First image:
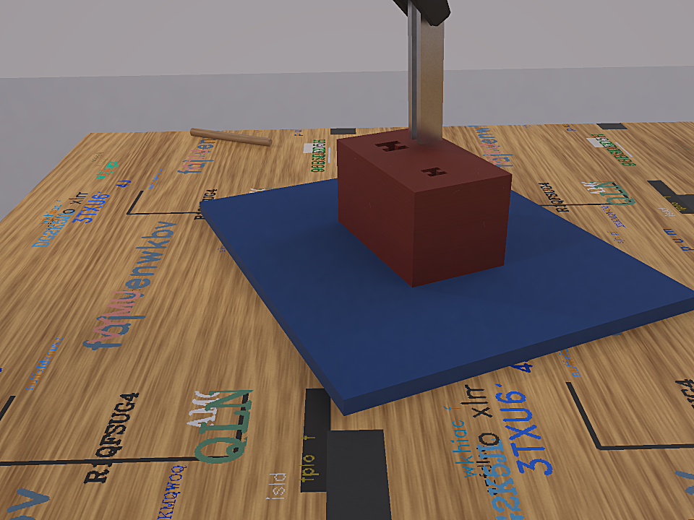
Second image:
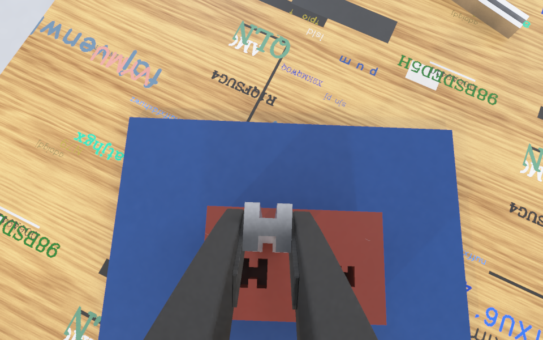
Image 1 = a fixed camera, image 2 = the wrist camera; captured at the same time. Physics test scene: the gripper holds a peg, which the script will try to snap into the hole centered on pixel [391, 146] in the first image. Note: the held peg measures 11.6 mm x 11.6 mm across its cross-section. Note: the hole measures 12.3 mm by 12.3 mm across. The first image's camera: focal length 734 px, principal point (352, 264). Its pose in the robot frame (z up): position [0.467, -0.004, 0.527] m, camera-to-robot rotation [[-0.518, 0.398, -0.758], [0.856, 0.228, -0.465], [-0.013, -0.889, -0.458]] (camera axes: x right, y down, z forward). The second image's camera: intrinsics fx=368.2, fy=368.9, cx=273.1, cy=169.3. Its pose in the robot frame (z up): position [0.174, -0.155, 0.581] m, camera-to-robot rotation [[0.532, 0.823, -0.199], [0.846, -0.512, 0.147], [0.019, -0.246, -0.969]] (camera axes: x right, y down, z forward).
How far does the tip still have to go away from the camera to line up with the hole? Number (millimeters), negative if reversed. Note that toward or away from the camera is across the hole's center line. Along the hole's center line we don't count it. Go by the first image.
-2.0
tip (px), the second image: (267, 238)
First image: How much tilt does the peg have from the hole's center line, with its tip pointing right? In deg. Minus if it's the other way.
2
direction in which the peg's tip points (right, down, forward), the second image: [-0.01, 0.22, 0.98]
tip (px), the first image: (425, 138)
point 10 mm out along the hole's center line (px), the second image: (252, 273)
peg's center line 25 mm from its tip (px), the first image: (425, 85)
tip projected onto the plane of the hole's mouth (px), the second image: (267, 238)
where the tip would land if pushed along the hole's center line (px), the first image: (425, 145)
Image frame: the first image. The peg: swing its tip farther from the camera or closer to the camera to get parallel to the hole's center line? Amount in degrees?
1 degree closer
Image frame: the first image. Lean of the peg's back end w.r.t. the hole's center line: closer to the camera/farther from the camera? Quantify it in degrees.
1 degree closer
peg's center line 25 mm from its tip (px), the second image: (267, 235)
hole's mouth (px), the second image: (252, 273)
